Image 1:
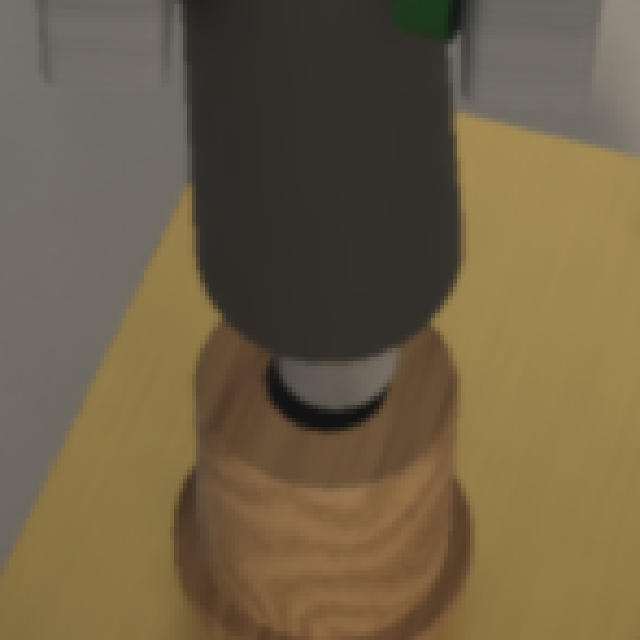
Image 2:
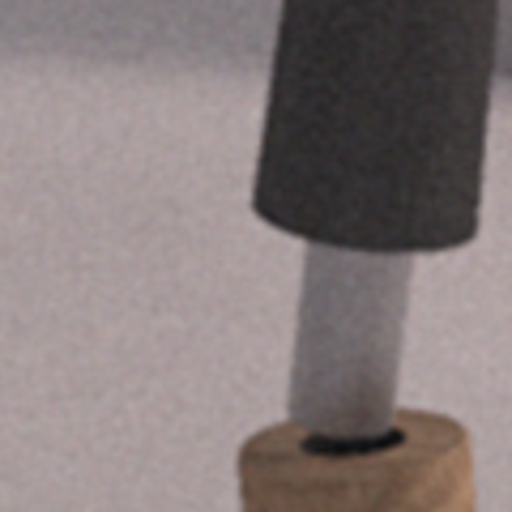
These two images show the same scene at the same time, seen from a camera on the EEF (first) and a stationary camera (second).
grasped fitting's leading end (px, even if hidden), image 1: (336, 354)
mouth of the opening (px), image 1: (326, 380)
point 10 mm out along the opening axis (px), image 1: (328, 297)
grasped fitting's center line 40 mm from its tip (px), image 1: (317, 78)
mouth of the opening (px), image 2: (353, 440)
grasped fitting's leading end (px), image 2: (339, 418)
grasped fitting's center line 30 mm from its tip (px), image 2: (381, 78)
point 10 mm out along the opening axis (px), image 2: (343, 328)
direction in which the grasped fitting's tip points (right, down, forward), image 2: [-0.12, 0.87, 0.48]
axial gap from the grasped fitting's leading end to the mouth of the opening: 2 mm
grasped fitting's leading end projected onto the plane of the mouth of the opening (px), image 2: (341, 438)
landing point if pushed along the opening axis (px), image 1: (336, 369)
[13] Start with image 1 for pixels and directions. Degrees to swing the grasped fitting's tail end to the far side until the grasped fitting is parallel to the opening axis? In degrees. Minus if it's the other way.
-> 12
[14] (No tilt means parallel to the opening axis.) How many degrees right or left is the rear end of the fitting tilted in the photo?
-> 3° left.
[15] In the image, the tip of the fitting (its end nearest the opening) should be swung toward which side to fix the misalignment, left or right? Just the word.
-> left
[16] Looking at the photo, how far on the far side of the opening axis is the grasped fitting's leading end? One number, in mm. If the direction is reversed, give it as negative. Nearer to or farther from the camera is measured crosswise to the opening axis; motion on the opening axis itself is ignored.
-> 1
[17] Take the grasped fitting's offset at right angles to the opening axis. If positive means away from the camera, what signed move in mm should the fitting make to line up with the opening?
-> -1 mm
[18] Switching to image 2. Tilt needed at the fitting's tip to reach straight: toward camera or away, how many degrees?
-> Toward, 5°
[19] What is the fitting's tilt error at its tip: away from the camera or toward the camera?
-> The tip is off by 5° away from the camera.
